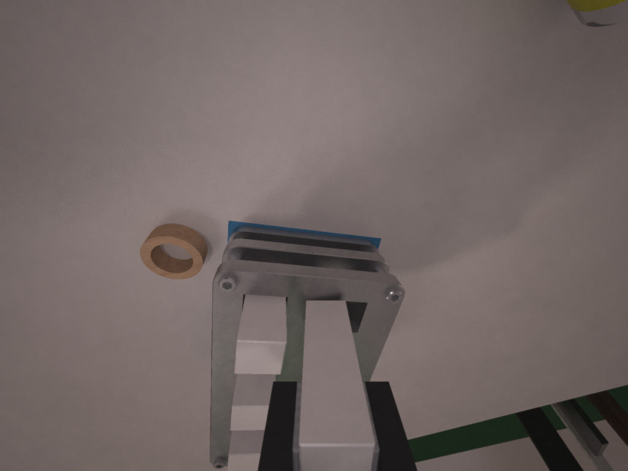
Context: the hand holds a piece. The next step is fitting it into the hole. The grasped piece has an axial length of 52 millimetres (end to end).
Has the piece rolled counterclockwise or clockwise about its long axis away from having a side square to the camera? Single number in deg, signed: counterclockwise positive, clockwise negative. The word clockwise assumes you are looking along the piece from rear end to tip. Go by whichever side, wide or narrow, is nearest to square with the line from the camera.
-4.2
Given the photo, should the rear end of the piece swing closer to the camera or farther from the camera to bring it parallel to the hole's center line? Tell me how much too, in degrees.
9.3° farther
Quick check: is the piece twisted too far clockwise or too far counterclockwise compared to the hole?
counterclockwise
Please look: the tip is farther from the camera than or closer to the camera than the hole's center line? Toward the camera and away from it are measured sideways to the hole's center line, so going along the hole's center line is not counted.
Closer
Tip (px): (325, 316)
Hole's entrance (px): (343, 317)
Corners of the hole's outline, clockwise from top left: (327, 299), (367, 302), (357, 332), (320, 331)
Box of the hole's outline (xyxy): [320, 299, 367, 332]
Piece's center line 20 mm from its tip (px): (328, 354)
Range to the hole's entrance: 11.2 cm
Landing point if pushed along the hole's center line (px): (324, 312)
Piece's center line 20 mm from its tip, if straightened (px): (334, 360)
